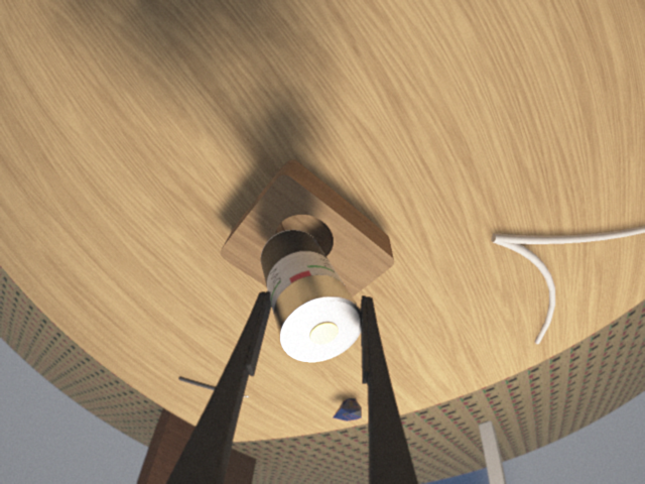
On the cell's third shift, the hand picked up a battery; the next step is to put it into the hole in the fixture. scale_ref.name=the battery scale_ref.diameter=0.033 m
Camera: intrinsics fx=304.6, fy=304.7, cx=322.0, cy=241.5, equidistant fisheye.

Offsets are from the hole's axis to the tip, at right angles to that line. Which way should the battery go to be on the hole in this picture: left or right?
right
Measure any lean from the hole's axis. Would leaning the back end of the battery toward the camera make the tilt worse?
Yes
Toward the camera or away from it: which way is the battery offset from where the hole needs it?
Away
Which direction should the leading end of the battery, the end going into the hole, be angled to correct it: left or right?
right
